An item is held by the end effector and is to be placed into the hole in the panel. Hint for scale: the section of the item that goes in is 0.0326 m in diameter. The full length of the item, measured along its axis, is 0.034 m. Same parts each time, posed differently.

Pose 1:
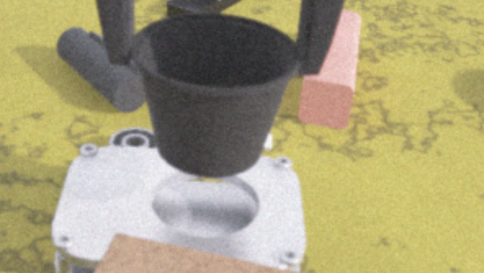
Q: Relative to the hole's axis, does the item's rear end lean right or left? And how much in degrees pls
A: 0.0°

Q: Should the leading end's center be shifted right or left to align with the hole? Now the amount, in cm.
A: 0.00 cm

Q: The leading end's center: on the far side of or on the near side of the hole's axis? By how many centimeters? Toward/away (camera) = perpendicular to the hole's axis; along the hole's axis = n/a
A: 0.00 cm

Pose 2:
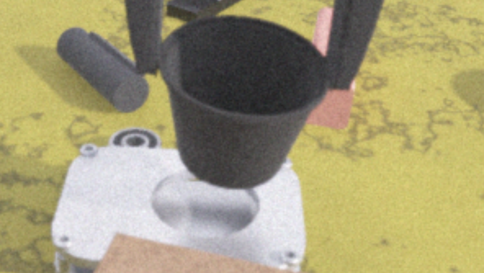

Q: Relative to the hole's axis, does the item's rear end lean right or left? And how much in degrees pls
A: 3.2° right

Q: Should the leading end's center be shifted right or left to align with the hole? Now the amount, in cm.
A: 0.66 cm left

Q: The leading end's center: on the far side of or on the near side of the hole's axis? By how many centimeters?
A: 0.11 cm to the near side

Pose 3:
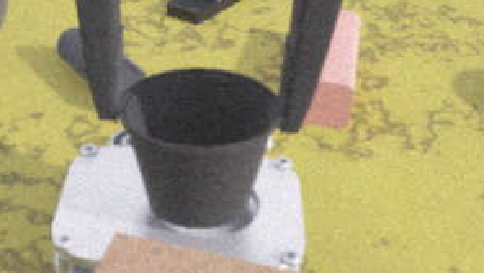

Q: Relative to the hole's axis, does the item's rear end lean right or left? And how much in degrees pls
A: 2.1° left

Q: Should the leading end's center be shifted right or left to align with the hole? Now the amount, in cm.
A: 0.24 cm right

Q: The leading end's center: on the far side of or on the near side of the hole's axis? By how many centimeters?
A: 0.20 cm to the near side

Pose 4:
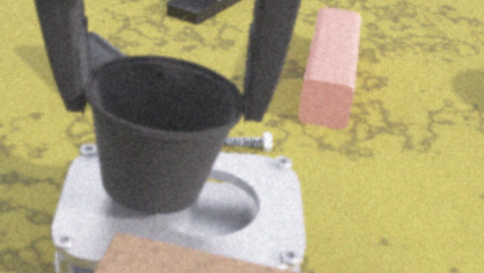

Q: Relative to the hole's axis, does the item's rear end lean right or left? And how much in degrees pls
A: 6.4° right

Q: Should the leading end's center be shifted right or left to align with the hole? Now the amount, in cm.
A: 1.79 cm right

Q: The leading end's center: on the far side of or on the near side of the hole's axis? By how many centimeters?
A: 0.22 cm to the far side

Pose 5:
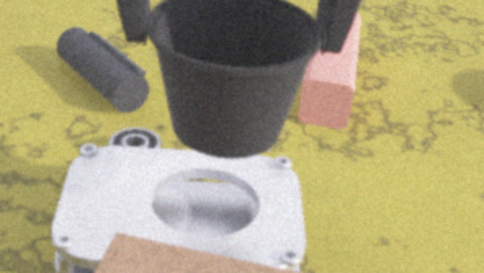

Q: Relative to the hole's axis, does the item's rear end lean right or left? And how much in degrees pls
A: 0.4° right

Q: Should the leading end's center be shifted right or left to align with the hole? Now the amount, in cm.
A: 0.46 cm left

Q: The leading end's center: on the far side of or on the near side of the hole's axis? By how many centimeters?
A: 0.11 cm to the near side

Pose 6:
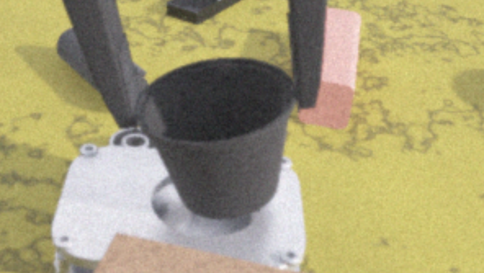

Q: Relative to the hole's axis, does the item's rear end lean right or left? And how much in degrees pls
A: 11.2° left

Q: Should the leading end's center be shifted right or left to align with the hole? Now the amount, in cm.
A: 0.72 cm left

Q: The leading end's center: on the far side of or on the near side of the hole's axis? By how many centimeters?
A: 0.28 cm to the far side

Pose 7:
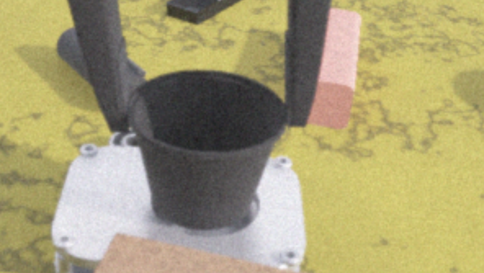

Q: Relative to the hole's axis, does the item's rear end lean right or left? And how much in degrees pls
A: 0.0°

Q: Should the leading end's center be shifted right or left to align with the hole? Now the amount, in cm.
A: 0.14 cm right

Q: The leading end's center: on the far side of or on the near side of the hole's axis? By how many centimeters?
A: 0.06 cm to the far side

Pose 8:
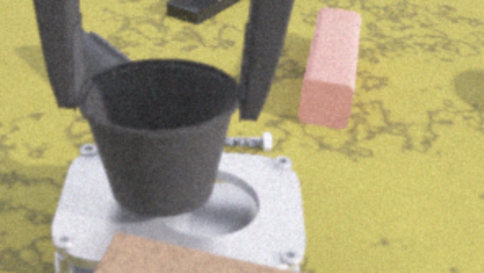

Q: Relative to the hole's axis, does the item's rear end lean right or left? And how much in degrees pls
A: 3.3° left

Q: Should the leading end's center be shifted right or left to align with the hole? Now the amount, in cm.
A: 1.40 cm right

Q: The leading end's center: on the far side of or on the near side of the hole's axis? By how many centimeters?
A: 0.13 cm to the near side
